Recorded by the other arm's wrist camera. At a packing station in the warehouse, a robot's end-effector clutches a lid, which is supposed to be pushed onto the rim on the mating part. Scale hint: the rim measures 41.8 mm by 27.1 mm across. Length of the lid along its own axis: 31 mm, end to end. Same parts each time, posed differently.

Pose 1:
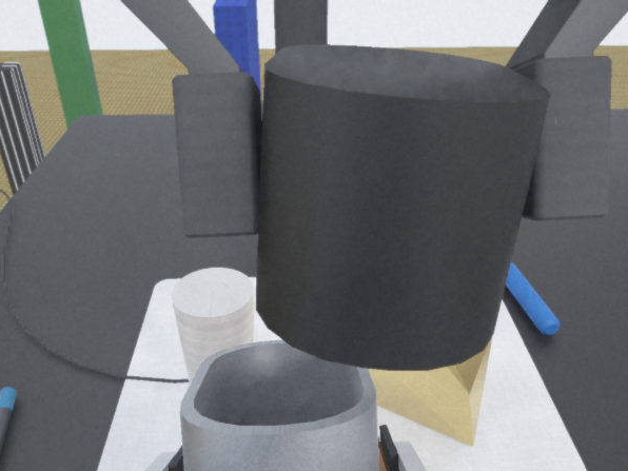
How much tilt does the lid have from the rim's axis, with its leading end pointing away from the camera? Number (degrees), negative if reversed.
18
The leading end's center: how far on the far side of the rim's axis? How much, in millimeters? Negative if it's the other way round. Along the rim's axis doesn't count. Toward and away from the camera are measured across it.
1.8
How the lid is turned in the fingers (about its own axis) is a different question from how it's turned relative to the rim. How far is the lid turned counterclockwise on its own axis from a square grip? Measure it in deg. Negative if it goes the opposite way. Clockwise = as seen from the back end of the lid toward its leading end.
-6

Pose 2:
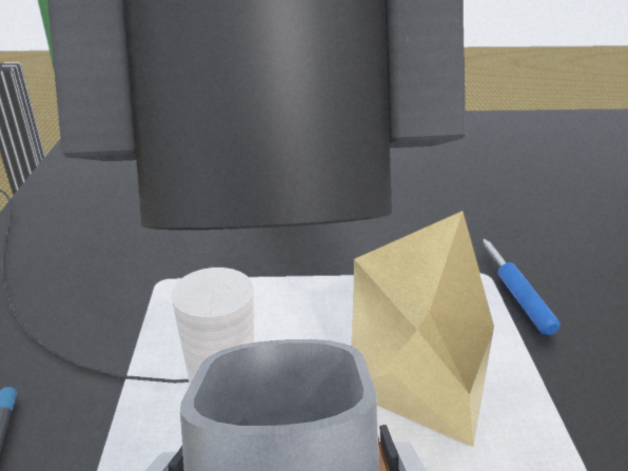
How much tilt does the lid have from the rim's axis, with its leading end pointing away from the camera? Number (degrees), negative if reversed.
0
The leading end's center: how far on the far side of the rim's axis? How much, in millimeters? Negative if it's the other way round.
0.0
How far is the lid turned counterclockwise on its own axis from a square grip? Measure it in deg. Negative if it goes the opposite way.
0

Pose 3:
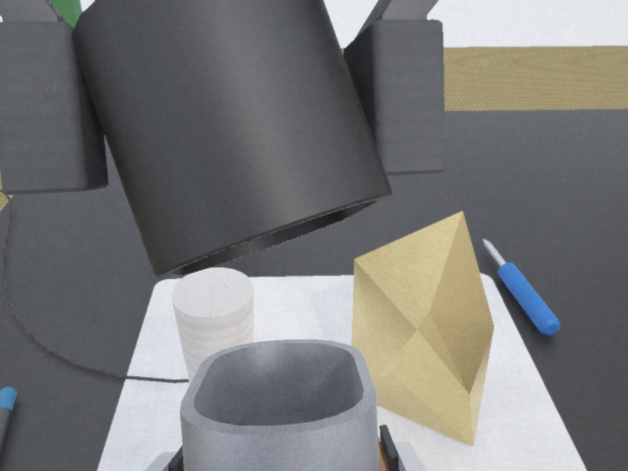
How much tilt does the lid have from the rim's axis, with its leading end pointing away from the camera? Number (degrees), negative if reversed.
-8
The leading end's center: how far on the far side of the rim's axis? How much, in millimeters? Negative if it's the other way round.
-0.8
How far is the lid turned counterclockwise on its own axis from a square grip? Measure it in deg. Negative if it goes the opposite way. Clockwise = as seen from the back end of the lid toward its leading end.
-1

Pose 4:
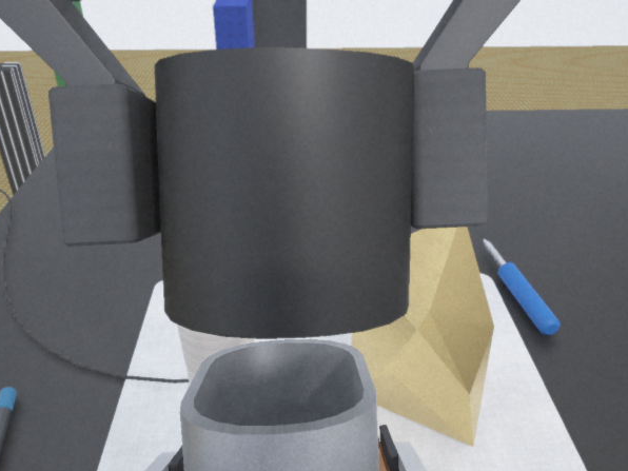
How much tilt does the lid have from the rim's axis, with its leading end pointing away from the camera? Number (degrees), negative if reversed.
2
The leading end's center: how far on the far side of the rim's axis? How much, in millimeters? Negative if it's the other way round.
0.2
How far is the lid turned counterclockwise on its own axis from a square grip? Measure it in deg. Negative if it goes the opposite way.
13

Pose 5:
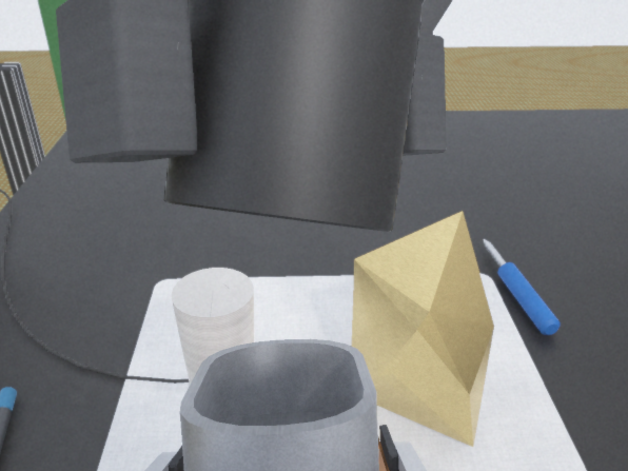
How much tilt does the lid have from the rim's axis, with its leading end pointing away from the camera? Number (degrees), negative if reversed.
-3
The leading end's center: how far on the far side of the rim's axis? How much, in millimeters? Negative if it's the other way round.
7.1
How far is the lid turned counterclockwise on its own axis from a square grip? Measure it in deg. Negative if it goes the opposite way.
-27

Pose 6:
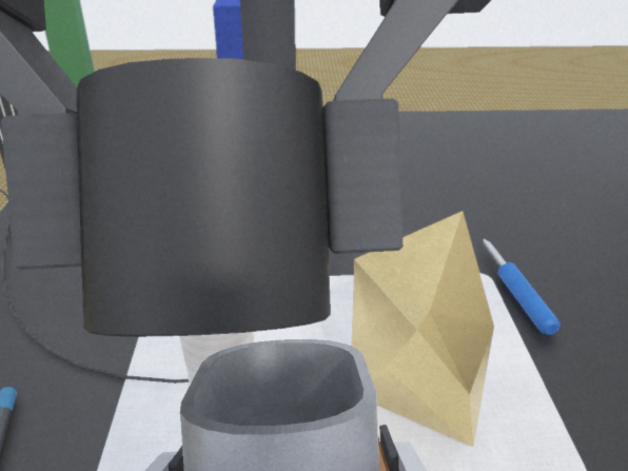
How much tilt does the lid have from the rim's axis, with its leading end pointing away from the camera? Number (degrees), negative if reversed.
-7
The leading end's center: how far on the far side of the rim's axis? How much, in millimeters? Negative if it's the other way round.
1.6
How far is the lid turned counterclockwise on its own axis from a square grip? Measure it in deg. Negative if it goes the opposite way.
0

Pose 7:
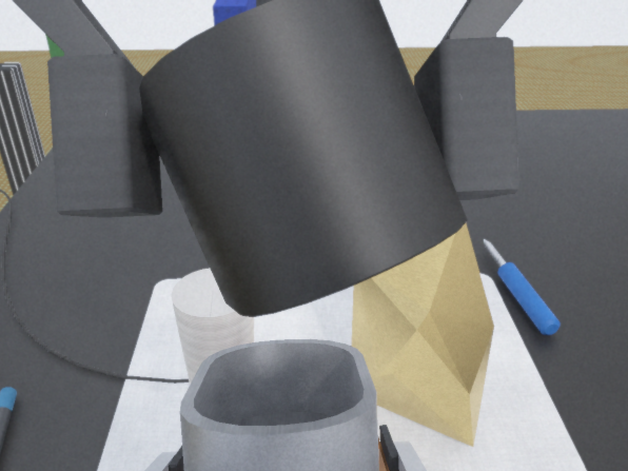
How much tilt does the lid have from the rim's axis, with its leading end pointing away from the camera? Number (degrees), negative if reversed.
-1
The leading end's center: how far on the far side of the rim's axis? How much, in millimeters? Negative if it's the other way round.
-0.3
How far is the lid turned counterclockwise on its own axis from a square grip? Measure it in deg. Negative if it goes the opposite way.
14

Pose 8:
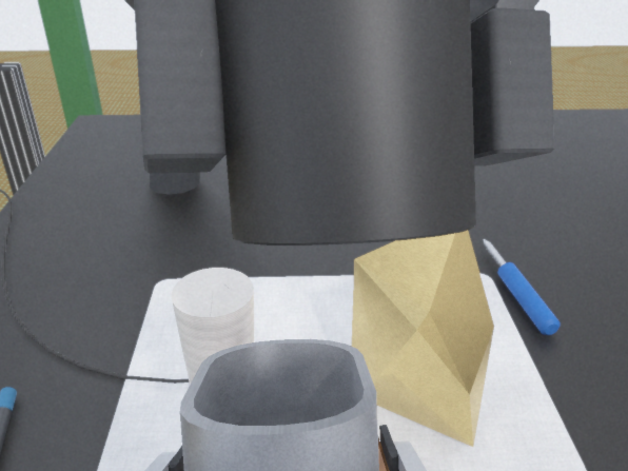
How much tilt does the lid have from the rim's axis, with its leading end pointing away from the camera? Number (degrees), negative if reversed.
0
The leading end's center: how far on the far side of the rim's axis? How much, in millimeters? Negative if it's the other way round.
2.0
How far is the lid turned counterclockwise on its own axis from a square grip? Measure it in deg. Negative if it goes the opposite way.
-20
